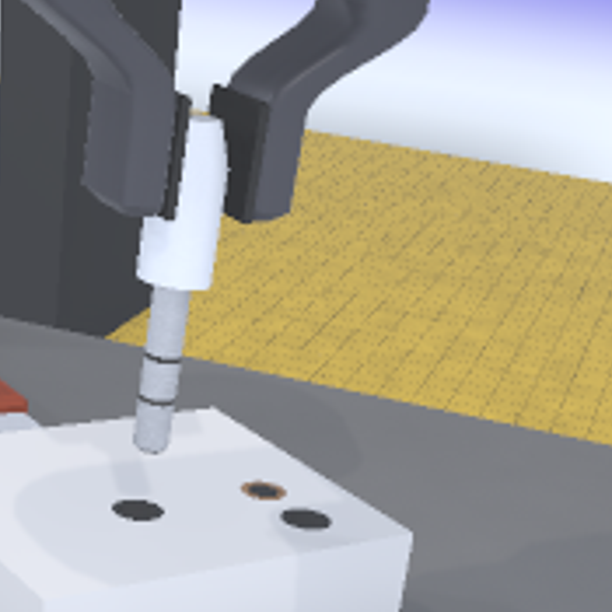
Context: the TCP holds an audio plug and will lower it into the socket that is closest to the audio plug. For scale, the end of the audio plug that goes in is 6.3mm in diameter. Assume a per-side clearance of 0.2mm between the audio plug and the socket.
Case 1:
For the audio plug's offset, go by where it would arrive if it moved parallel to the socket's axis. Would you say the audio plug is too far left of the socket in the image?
No

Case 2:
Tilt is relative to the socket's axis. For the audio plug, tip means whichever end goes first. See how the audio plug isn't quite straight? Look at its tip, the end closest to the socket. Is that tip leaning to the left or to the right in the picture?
Left
